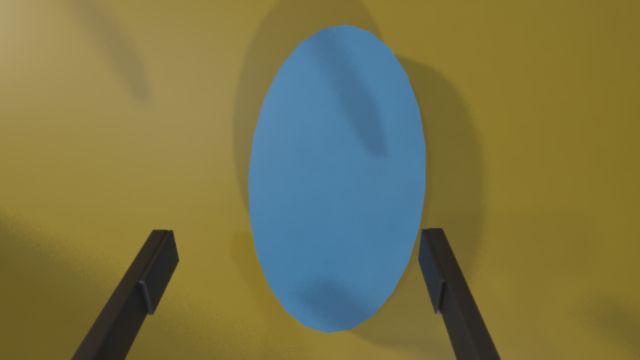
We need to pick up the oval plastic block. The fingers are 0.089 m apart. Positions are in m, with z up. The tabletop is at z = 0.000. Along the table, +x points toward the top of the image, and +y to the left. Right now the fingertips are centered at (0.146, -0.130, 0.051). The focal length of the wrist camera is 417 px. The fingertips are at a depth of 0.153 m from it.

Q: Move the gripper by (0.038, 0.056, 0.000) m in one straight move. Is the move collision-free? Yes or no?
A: Yes

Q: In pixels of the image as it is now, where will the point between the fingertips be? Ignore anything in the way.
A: (143, 139)

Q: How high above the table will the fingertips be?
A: 0.051 m
